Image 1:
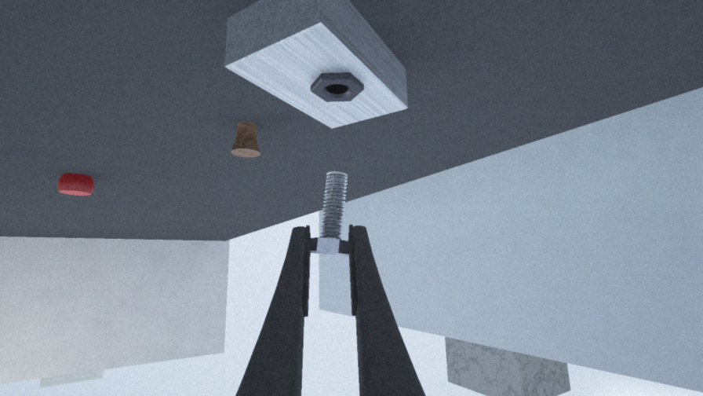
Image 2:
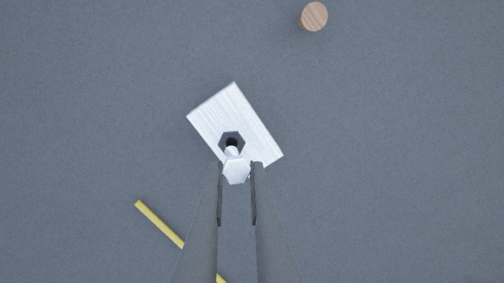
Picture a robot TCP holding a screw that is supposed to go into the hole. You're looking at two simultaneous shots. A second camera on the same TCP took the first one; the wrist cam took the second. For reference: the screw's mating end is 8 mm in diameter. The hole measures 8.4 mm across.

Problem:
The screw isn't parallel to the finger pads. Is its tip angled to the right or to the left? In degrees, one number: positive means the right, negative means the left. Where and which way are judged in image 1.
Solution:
+6

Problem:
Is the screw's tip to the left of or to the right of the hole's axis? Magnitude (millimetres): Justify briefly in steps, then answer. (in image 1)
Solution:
Tip at [337, 174], hole at [337, 91]
Gap along the axis ≈ 29.8 mm
Pushed straight in, it lands at [336, 98]
Its miss has a component of 0.8 px to the left
Scale that way ≈ 2.69 px/mm
Offset = 0.8 / 2.69 = 0.3 mm
Answer: Left, 0.3 mm

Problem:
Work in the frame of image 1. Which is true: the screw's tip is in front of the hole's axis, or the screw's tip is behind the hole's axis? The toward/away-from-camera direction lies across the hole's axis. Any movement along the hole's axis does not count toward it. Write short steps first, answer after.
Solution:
Image 1: tip at [337, 174], hole at [337, 91]
Image 2: tip at [231, 152], hole at [231, 144]
Let g be the gap along the axis, d the offset away from image 1's camera, and s the offset to the right in image 1
s ≈ -0.3 mm
In image 1 it looks 28.7 mm out along the axis: 0.88 g + 0.47 d = 28.7
In image 2 it looks 4.6 mm out along the axis: 0.32 g - 0.95 d + 0.08 s = 4.6
Solving: g = 29.8 mm, d = 5.2 mm
Answer: Behind

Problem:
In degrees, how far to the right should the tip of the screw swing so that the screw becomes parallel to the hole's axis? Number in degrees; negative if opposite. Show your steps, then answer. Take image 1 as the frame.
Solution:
Tip at [337, 174]
20 mm back along its center line: [331, 229]
If it were straight, that would be at [337, 229]
The difference has a component of 6.4 px to the left
At about 2.84 px/mm, that's 6.4 / 2.84 = 2.3 mm
Its back end leans asin(2.3 / 20) = 7° that way, so its tip points to the right
Answer: -7

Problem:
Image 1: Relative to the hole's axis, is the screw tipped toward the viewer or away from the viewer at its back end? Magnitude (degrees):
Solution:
Away, 1°
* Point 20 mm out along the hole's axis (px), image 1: [337, 143]
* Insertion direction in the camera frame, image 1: [-0.02, -0.98, 0.19]
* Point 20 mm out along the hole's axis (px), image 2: [231, 154]
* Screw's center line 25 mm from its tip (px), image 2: [236, 168]
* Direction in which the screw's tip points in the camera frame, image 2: [-0.17, -0.28, 0.94]
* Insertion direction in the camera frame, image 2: [-0.06, -0.31, 0.95]
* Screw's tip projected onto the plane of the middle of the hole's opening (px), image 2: [231, 137]
